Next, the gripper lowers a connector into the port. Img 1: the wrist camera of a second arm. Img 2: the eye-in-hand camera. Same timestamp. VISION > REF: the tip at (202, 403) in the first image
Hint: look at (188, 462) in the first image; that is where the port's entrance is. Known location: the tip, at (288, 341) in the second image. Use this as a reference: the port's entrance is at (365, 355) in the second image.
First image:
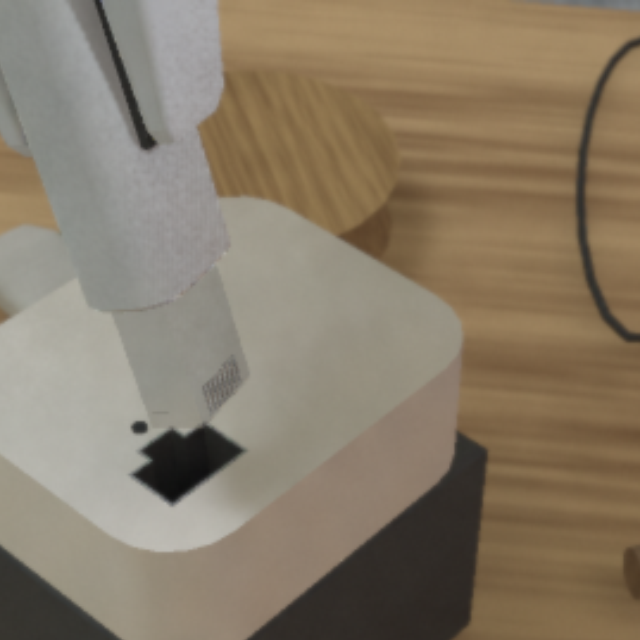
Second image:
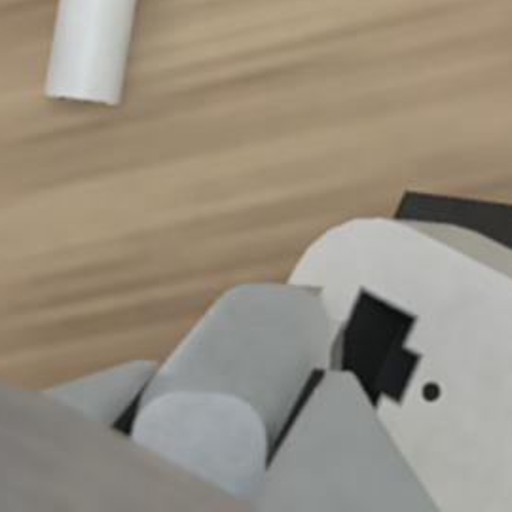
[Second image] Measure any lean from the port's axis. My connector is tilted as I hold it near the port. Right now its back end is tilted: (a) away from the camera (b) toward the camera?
b
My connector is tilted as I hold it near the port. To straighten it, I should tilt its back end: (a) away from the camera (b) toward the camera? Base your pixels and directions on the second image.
a
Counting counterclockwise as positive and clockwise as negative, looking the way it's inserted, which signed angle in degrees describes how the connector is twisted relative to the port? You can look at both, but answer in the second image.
20°
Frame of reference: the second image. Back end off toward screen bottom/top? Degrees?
Toward screen bottom, 12°
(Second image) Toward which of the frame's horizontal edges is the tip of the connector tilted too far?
Toward the top edge
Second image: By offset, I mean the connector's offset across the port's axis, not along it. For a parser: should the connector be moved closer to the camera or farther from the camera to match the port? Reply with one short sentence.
It should be moved closer to the camera.
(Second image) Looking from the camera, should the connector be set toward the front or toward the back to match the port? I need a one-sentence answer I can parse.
It should be set toward the front.
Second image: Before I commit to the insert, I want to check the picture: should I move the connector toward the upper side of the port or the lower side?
Move it toward the lower side in the picture.
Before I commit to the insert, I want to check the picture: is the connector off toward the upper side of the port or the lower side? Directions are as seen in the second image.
It's off toward the upper side in the picture.
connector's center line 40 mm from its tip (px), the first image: (81, 32)
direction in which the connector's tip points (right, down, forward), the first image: [0.22, 0.78, 0.59]
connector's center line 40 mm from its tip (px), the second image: (223, 449)
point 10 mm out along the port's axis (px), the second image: (325, 358)
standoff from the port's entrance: 12 mm
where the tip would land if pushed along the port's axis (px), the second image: (337, 339)
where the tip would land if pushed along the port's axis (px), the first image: (210, 478)
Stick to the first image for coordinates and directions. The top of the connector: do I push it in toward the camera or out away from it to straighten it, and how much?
In toward the camera, 18 degrees
